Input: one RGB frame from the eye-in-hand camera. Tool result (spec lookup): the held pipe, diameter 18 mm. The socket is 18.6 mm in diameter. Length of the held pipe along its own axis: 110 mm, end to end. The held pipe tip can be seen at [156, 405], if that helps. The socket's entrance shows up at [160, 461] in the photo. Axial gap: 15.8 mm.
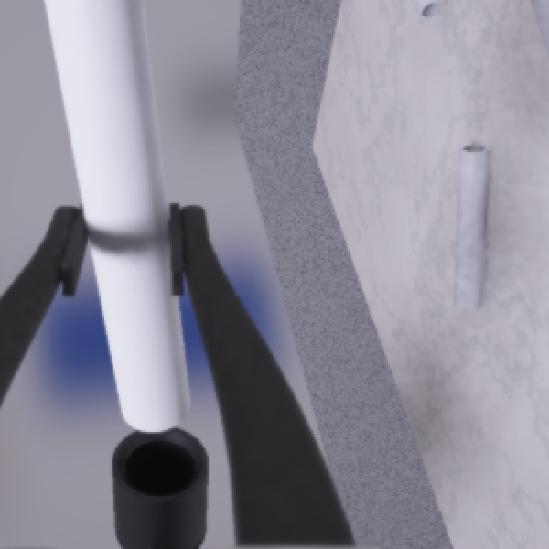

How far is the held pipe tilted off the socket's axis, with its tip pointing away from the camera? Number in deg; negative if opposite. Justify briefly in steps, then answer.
If it were straight, the held pipe would be seen about 46° from end-on
It's seen about 45° from end-on
Its tail end leans 46 - 45 = 1° towards the camera, so its tip points away from the camera
Answer: 1

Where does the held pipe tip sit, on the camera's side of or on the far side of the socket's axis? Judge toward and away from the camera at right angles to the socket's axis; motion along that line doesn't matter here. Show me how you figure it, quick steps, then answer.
Tip at [156, 405], socket at [160, 461]
Gap along the axis ≈ 15.8 mm
Pushed straight in, it lands at [156, 449]
Its miss has a component of 12.3 px away from the camera
Scale that way ≈ 2.9 px/mm
Offset = 12.3 / 2.9 = 4.2 mm
Answer: far side

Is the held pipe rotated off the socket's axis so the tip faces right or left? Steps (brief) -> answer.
Tip at [156, 405]
50 mm back along its center line: [131, 244]
If it were straight, that would be at [154, 239]
The difference has a component of 22.4 px left
At about 4.44 px/mm, that's 22.4 / 4.44 = 5.0 mm
Its tail end leans asin(5.0 / 50) = 6° that way, so its tip points right
Answer: right

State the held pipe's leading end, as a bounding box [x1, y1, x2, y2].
[121, 380, 190, 431]

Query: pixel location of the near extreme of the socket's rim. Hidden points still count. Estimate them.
[160, 490]

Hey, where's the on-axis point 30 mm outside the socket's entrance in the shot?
[159, 373]

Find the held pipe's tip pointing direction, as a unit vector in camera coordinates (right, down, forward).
[0.11, 0.86, 0.50]
